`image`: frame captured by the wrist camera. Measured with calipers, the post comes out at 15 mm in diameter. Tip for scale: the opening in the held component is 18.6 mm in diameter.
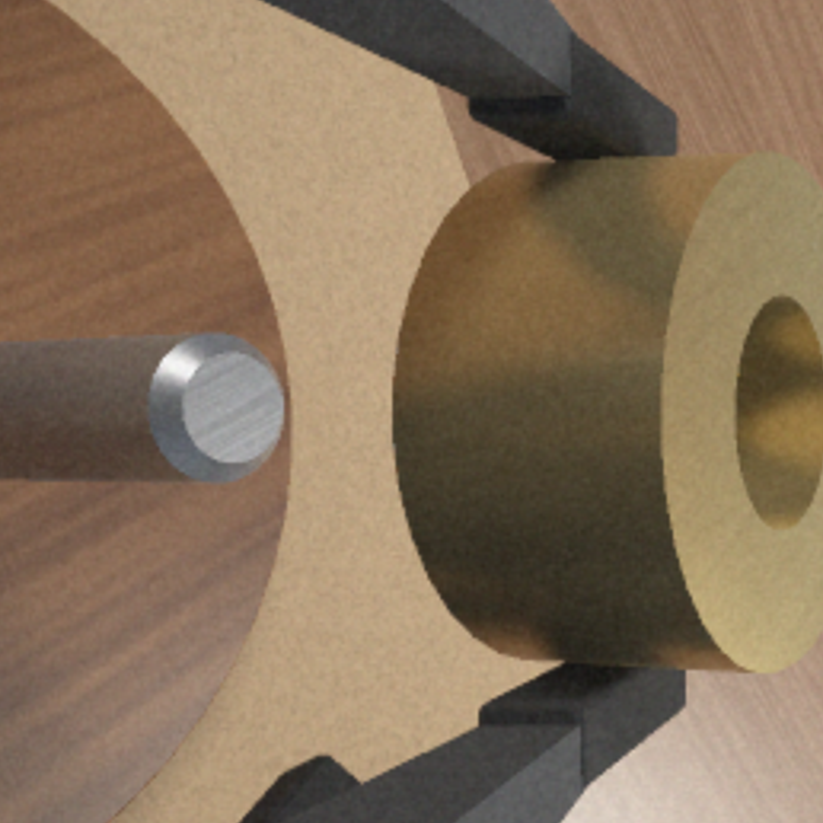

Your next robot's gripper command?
Tilt the held component's back end 8° nearer to the camera, pivoting on its leading end. Shift the held component 6.1 mm further from the camera. Then guide it straight on.

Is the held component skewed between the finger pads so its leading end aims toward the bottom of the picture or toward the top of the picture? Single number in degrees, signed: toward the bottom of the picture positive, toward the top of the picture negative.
-1

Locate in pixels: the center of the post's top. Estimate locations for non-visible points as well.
(234, 407)

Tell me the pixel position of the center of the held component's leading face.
(555, 411)

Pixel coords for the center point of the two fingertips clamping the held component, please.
(641, 411)

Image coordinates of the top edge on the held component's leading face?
(553, 164)

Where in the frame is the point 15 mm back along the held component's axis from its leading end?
(722, 412)

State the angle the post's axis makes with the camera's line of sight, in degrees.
39

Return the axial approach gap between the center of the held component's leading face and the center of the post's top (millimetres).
44.6

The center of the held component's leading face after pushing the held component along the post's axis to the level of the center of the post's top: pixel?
(176, 416)

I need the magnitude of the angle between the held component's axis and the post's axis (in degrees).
8
